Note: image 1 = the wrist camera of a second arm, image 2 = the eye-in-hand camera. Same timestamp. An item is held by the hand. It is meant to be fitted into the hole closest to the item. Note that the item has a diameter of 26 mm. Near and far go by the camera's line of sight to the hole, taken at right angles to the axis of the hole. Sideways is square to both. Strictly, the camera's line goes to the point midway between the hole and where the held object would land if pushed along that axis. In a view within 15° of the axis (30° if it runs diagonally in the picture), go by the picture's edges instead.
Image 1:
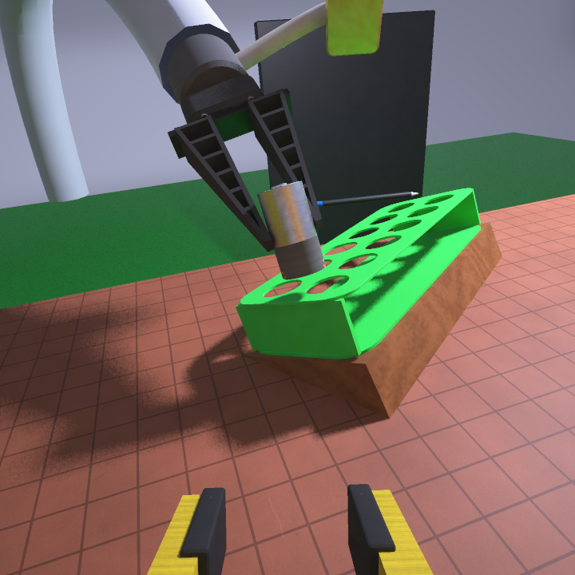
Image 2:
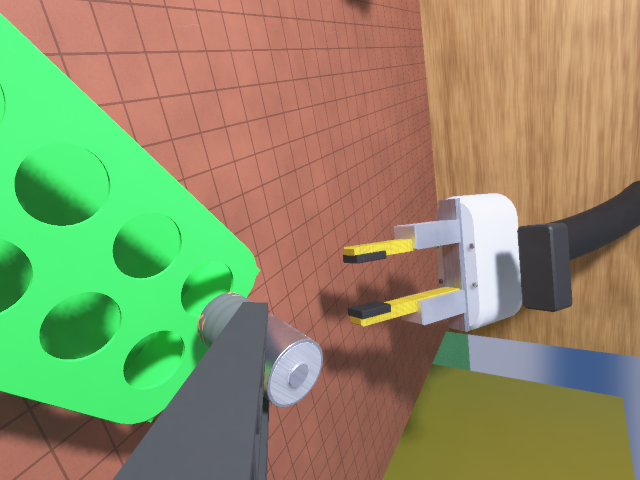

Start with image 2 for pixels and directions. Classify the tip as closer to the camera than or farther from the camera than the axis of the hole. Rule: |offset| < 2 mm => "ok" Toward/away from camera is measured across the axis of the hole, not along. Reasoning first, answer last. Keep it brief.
Image 2: tip at (224, 319), hole at (208, 289)
Image 1: tip at (304, 272), hole at (327, 284)
Let g be the gap along the axis, d the offset away from image 2's camera, and s the offset downward in image 2
s ≈ 6.9 mm
In image 2 it looks 13.3 mm out along the axis: 0.65 g + 0.76 d - 0.02 s = 13.3
In image 1 it looks 10.6 mm out along the axis: 0.96 g - 0.22 d + 0.18 s = 10.6
Solving: g = 11.5 mm, d = 7.8 mm
Answer: Farther
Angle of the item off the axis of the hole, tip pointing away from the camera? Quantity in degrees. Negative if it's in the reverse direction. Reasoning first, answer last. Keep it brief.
If it were straight, the item would be seen about 44° from end-on
It's seen about 40° from end-on
Its rear end leans 44 - 40 = 4° closer to the camera, so its tip points farther from the camera
Answer: 4
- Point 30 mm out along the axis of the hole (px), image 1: (311, 236)
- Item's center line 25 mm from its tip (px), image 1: (292, 230)
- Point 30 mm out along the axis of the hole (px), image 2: (249, 316)
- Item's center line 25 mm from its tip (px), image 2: (256, 343)
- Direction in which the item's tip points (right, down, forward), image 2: [-0.67, -0.25, 0.69]
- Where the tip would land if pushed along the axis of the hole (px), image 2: (210, 309)
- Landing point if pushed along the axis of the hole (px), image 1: (310, 290)
